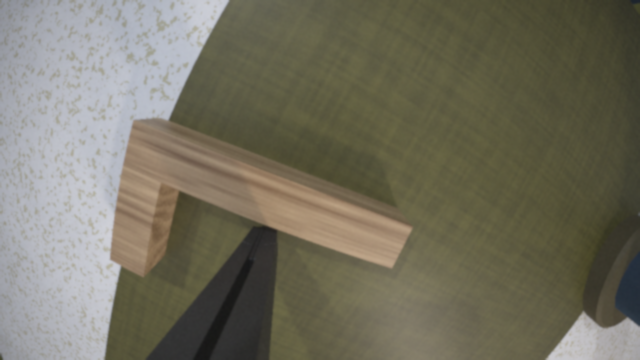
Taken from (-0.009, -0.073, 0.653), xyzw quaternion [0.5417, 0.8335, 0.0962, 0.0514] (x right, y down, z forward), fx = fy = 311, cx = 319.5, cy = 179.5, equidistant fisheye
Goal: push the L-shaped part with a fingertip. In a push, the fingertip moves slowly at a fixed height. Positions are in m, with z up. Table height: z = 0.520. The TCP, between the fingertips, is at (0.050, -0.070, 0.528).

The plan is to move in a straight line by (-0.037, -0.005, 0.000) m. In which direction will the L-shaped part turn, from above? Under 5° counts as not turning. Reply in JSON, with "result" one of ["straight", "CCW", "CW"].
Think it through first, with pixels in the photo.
The push goes from (266, 239) to (287, 158).
In the photo, it goes mostly up.
The center of mass is at (226, 197). Projected to the push's height, it's at (229, 194).
The push's line passes right of the center of mass.
Pushing up, right of the center of mass, turns it counterclockwise.
Answer: {"result": "CCW"}

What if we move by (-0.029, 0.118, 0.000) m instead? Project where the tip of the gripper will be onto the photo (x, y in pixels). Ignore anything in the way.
(502, 267)

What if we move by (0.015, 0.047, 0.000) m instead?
(347, 301)

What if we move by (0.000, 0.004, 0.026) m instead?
(267, 270)

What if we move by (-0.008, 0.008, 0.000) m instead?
(289, 232)
